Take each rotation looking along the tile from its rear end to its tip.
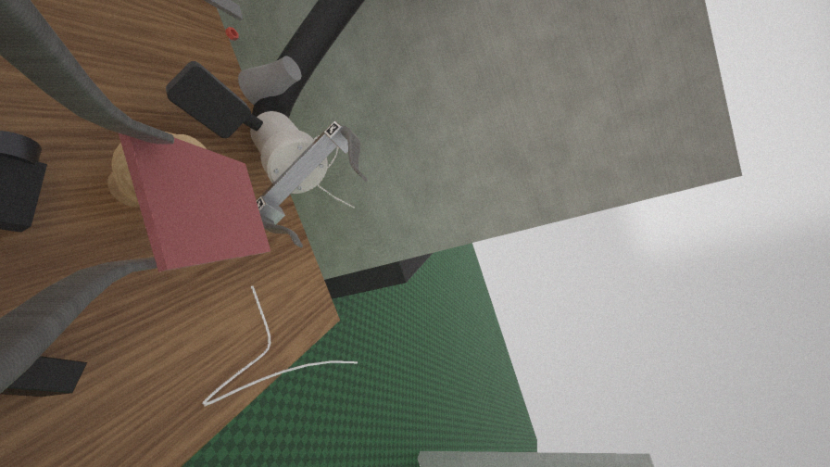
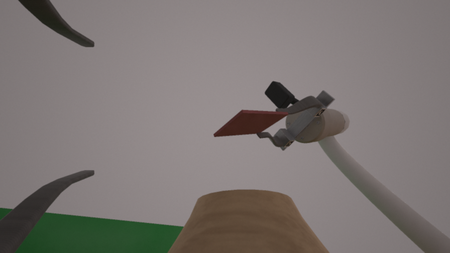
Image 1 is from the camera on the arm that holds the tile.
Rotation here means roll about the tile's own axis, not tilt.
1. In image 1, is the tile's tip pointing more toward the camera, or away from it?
away

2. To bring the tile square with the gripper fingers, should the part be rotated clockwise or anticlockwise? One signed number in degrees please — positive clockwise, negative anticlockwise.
16

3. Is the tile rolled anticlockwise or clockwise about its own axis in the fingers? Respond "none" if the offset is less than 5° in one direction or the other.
anticlockwise
